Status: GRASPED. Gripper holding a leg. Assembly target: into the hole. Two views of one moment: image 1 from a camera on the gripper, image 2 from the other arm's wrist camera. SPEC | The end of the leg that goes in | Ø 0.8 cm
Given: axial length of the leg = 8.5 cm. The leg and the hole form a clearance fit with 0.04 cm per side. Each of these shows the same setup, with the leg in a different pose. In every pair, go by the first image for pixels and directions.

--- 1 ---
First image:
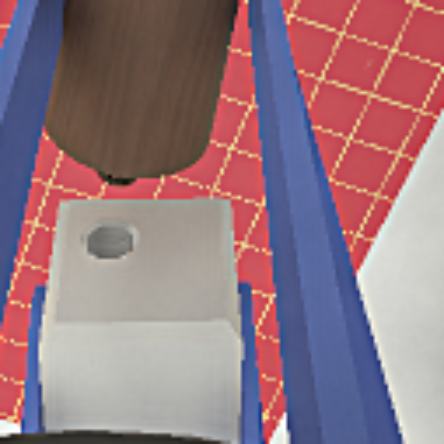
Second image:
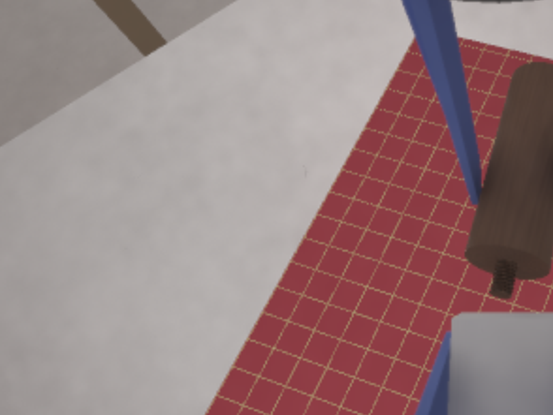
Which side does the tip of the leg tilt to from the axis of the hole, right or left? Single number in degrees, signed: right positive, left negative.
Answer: -11
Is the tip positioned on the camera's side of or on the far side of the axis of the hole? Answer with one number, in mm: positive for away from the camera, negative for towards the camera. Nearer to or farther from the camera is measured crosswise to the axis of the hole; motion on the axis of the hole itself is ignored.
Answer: 2.7

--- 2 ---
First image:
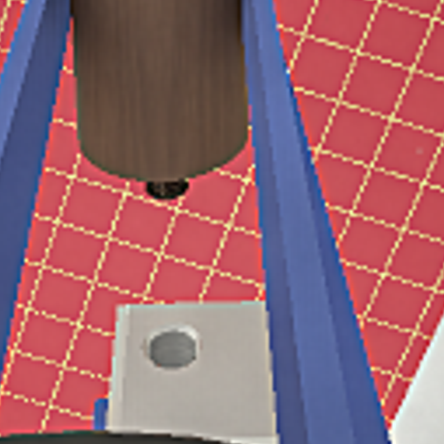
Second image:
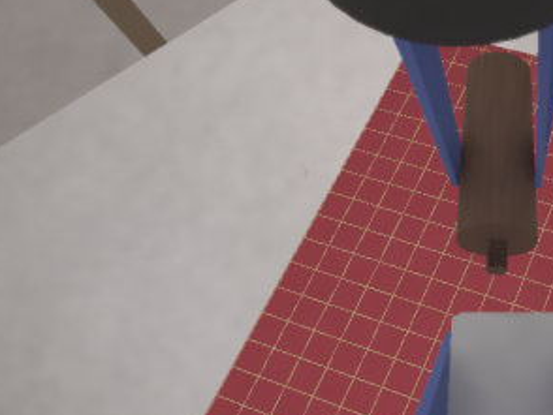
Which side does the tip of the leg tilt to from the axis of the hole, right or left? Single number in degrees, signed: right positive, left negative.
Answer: 0
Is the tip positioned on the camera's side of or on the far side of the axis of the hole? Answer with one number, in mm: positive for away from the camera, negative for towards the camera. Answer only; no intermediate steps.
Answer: 11.5

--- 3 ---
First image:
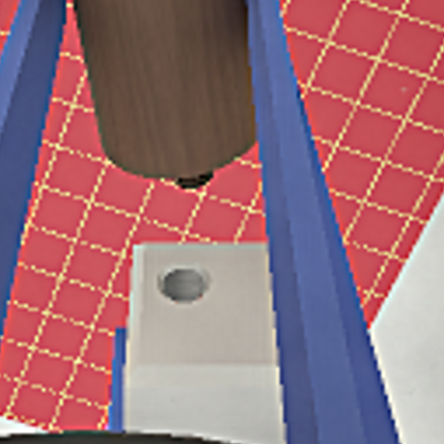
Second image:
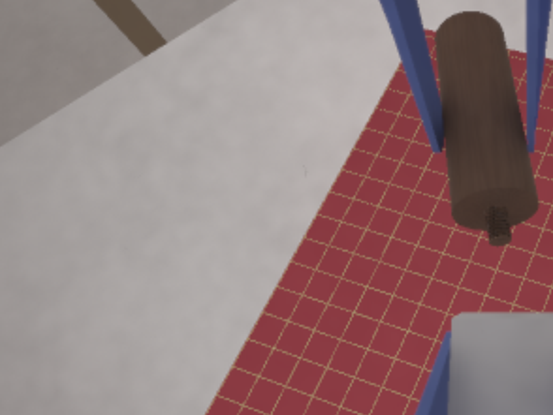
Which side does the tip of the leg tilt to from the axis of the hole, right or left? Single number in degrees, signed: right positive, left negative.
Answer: 9
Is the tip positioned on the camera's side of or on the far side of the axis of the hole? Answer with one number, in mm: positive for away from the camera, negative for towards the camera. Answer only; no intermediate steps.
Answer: -3.8

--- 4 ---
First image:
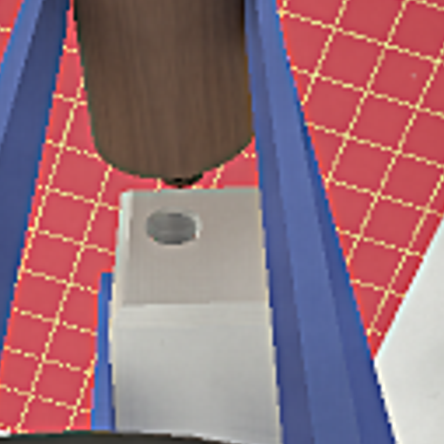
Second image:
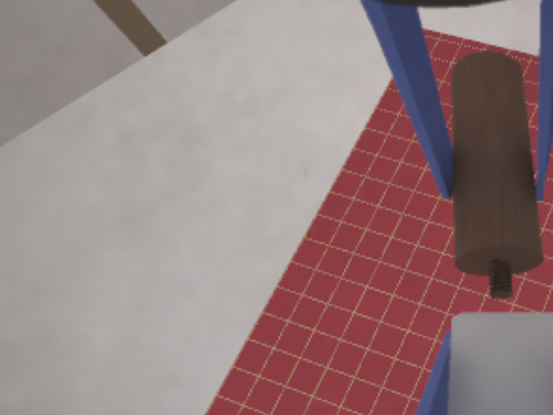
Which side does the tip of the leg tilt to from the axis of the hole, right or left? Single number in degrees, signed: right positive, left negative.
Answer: 4

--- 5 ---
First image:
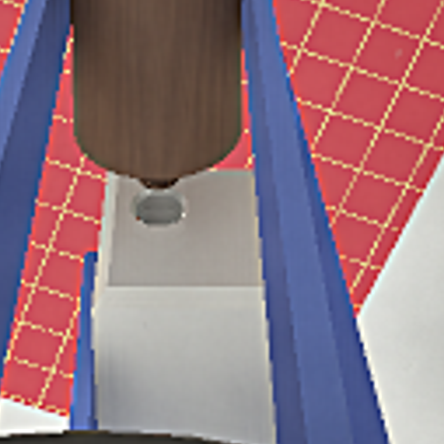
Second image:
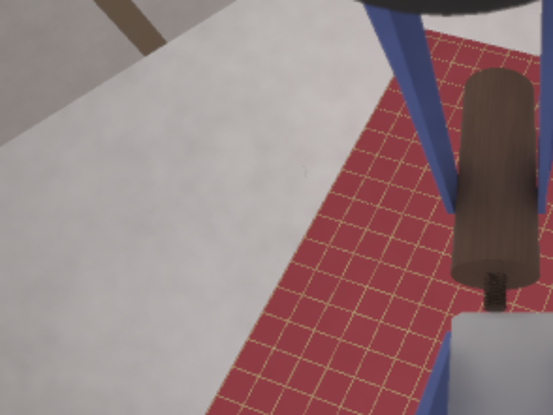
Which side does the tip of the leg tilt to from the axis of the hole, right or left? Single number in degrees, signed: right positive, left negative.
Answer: 0
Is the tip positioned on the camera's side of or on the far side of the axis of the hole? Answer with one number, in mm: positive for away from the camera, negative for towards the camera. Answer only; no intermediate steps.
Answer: 0.0
